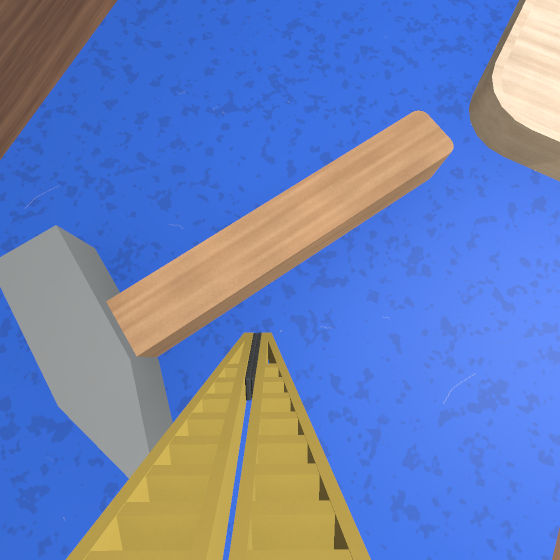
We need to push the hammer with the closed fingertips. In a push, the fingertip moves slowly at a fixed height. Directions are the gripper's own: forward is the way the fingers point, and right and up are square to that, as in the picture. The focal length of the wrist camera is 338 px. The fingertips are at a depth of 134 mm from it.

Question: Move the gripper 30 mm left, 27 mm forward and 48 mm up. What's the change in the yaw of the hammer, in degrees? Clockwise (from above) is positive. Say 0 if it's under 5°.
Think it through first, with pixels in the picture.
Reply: The push goes from (258, 341) to (190, 213).
In the picture, it goes mostly up.
The center of mass is at (112, 331).
The push's line passes right of the center of mass.
Pushing up, right of the center of mass, turns it counterclockwise.
Answer: -39
